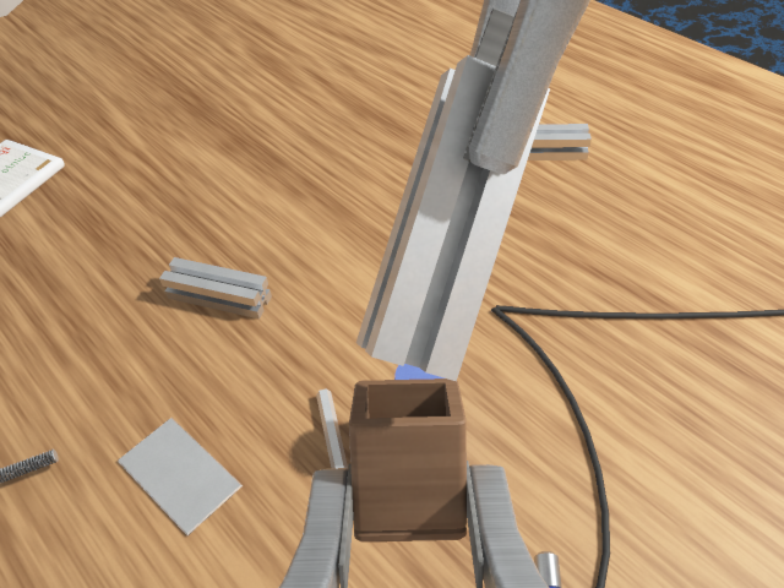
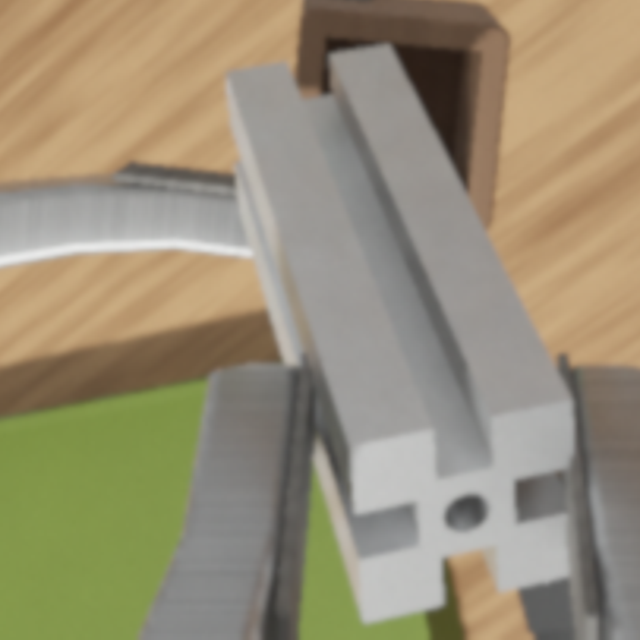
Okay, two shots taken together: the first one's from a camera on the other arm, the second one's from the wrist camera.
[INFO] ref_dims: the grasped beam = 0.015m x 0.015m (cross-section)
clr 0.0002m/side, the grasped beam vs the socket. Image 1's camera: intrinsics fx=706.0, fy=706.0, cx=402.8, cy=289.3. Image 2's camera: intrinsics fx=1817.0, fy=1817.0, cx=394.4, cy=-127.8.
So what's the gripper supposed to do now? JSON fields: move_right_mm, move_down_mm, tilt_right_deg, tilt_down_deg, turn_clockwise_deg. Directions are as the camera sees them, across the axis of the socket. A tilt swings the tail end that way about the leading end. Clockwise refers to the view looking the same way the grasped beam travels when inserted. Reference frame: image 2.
{"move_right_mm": 8.0, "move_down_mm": 1.2, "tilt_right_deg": -12, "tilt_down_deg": -20, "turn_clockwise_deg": 12}
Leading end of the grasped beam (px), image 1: (403, 361)
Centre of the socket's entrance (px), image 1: (407, 399)
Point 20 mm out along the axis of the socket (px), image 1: (404, 297)
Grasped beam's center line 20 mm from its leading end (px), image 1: (439, 251)
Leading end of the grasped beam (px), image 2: (313, 129)
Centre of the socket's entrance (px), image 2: (396, 122)
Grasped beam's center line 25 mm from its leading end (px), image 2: (377, 288)
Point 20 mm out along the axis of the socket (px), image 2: (405, 160)
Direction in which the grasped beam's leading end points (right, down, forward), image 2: [-0.24, -0.38, 0.90]
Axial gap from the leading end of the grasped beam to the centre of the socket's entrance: 10.7 mm
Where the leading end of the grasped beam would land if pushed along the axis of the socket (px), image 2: (314, 110)
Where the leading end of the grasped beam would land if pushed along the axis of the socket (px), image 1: (405, 418)

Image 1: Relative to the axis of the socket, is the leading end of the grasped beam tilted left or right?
Left

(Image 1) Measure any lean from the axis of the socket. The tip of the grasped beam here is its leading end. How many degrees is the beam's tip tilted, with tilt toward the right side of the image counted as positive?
-19°
